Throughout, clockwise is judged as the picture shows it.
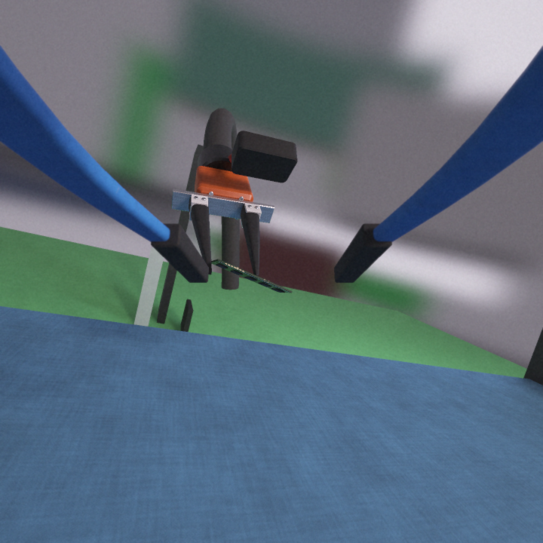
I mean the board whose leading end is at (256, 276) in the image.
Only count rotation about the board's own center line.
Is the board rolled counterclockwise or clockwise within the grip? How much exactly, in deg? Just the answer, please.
17.7° clockwise

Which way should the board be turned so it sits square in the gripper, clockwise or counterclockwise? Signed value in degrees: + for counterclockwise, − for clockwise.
17.7
